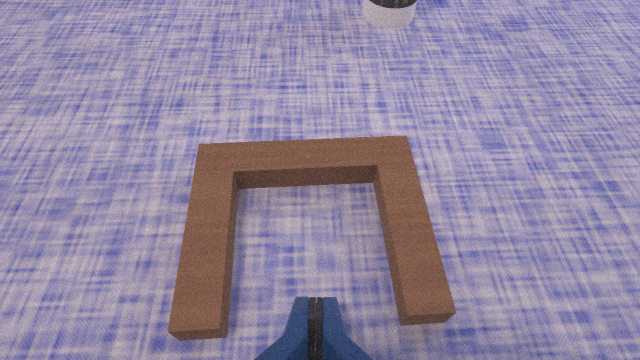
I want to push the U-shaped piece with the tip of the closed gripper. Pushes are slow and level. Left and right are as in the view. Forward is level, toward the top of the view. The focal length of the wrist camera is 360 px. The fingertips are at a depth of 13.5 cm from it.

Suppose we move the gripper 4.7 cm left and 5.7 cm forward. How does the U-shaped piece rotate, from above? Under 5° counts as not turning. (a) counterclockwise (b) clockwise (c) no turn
b
